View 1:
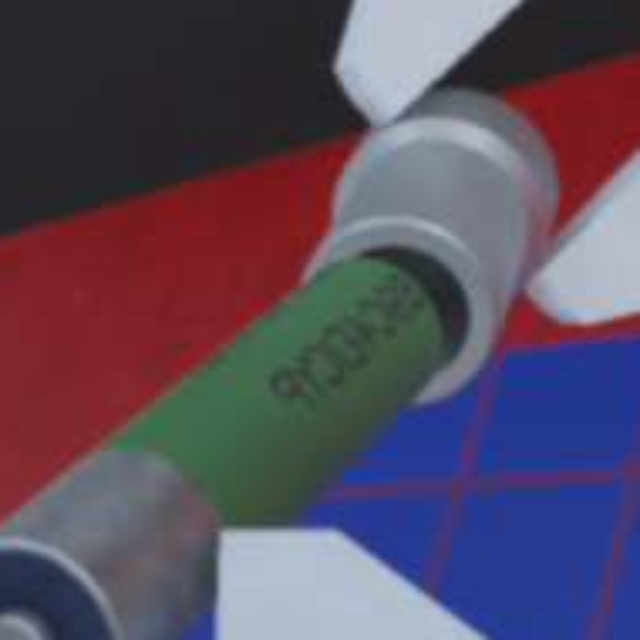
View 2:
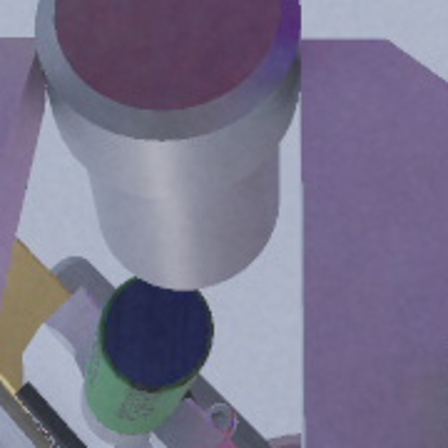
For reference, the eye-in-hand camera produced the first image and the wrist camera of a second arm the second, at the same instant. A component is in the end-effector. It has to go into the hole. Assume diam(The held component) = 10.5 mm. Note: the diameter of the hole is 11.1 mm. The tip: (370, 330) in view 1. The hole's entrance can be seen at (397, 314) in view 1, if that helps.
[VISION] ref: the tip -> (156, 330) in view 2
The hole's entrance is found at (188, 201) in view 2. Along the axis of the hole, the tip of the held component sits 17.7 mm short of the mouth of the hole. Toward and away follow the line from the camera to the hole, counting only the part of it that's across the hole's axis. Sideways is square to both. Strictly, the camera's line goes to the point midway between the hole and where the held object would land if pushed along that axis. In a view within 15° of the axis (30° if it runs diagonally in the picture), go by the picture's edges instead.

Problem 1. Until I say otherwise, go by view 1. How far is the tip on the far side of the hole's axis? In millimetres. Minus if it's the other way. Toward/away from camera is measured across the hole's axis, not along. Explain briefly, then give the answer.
View 1: tip at (370, 330), hole at (397, 314)
View 2: tip at (156, 330), hole at (188, 201)
Let g be the gap along the axis, d the offset away from view 1's camera, and s the offset to the right in view 1
s ≈ -1.2 mm
In view 1 it looks 1.7 mm out along the axis: 0.39 g + 0.92 d + 0.01 s = 1.7
In view 2 it looks 10.7 mm out along the axis: 0.39 g - 0.77 d + 0.5 s = 10.7
Solving: g = 17.8 mm, d = -5.7 mm
=> -5.7
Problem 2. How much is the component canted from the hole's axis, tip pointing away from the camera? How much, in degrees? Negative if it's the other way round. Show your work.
Tip at (370, 330)
30 mm back along its center line: (160, 520)
If it were straight, that would be at (274, 534)
The difference has a component of 42.4 px farther from the camera
At about 16.33 px/mm, that's 42.4 / 16.33 = 2.6 mm
Its tail end leans asin(2.6 / 30) = 5° that way, so its tip points closer to the camera
=> -5
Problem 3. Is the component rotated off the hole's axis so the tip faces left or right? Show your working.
Tip at (370, 330)
30 mm back along its center line: (160, 520)
If it were straight, that would be at (274, 534)
The difference has a component of 109.7 px left
At about 18.52 px/mm, that's 109.7 / 18.52 = 5.9 mm
Its tail end leans asin(5.9 / 30) = 11° that way, so its tip points right
=> right
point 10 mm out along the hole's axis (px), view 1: (374, 365)
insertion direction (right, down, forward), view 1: [0.18, -0.28, 0.94]
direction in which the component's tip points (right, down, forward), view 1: [0.39, -0.26, 0.88]
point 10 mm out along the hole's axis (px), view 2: (193, 247)
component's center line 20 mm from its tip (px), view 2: (141, 364)
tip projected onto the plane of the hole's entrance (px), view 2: (143, 256)
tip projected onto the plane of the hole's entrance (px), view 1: (411, 243)
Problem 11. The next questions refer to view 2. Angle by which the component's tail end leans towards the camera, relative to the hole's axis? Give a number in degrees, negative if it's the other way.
-11
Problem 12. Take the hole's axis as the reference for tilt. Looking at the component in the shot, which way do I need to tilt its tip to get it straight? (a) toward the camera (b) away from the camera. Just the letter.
b
